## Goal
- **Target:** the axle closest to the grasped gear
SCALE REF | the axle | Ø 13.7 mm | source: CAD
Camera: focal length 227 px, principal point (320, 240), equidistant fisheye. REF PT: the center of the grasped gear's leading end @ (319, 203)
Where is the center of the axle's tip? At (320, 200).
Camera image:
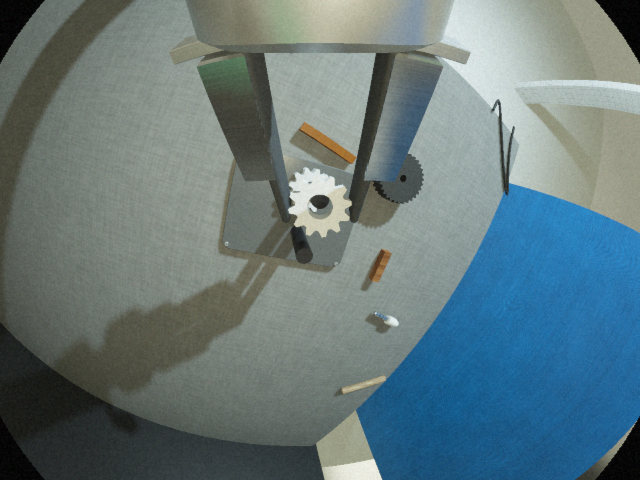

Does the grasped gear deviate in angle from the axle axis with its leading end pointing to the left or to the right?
right
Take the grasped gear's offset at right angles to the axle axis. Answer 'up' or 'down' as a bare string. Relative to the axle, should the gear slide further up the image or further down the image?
up
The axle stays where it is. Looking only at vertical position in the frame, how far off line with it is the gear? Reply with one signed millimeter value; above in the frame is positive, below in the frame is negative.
-1.3 mm
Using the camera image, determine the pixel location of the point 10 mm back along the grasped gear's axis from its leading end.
(319, 205)
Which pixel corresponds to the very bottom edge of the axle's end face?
(320, 209)
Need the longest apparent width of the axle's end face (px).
19 px
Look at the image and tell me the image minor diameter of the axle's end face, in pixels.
18 px
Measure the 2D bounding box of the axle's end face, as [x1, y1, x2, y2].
[311, 190, 329, 209]
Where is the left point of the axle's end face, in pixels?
(311, 200)
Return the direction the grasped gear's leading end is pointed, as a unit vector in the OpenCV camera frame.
[0.00, -0.32, 0.95]
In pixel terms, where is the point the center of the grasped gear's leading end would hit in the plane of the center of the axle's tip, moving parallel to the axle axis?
(318, 201)
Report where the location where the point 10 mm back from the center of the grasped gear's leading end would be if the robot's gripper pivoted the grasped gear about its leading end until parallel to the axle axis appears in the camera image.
(322, 206)
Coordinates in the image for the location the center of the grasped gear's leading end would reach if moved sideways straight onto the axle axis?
(321, 201)
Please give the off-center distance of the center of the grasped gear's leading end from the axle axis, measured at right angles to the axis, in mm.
1.9 mm
